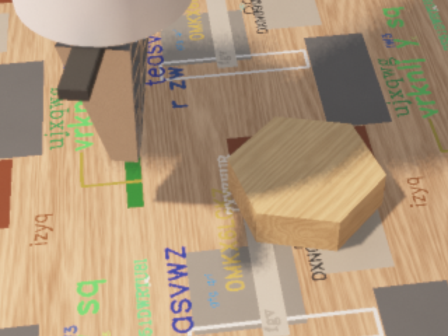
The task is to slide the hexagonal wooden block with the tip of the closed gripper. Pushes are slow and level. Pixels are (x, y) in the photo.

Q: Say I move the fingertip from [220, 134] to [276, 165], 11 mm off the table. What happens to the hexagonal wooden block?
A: It slides along with almost no turn.

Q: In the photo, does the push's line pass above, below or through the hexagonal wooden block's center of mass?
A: Through it

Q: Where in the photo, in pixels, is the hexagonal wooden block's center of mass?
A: [305, 181]

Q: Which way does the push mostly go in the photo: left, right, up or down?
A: right
